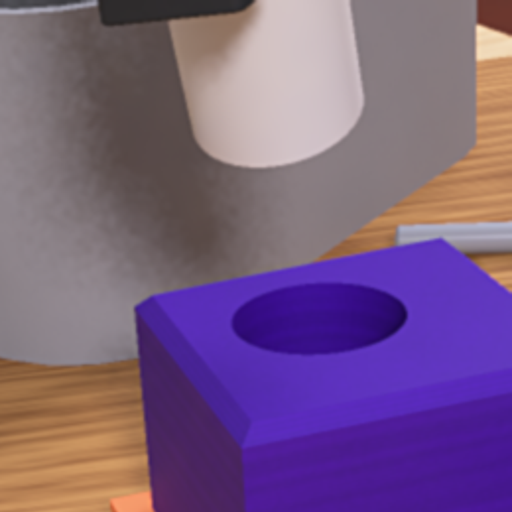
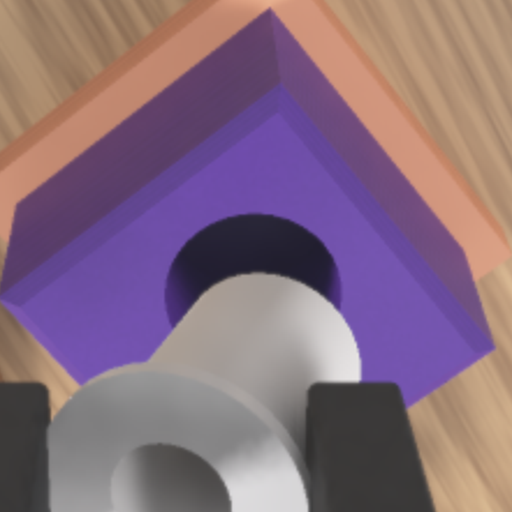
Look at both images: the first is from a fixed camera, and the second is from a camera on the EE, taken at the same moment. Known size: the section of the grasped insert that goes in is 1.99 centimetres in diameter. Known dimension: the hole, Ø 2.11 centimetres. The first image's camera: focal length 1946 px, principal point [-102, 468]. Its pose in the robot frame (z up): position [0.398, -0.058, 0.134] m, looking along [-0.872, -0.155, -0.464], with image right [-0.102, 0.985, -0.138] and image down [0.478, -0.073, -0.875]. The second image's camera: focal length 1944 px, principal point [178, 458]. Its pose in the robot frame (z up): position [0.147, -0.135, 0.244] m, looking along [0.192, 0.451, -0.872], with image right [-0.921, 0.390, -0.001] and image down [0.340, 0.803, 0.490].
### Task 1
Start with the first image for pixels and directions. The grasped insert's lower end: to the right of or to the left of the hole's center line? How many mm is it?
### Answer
left, 3.8 mm
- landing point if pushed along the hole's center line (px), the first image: [286, 311]
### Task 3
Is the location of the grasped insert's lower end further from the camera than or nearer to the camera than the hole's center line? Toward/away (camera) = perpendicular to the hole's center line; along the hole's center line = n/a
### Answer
further
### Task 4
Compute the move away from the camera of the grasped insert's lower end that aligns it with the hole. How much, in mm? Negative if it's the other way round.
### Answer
-2.3
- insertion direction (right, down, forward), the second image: [0.00, -0.49, 0.87]
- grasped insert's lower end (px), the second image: [269, 359]
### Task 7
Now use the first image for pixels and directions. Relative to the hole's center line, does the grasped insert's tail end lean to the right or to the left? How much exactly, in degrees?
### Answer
left, 6°
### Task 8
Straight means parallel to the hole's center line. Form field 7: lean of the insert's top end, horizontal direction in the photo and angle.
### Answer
Left, 6°
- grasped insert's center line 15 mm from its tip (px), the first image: [257, 5]
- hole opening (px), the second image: [253, 295]
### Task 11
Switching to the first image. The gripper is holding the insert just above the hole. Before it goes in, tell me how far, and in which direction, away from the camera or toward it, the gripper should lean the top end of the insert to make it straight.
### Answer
19 degrees, away from the camera
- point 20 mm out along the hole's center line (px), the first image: [312, 162]
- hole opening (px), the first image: [318, 317]
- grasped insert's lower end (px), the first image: [276, 111]
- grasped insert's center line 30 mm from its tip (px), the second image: [173, 496]
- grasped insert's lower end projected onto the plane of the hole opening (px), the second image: [261, 262]
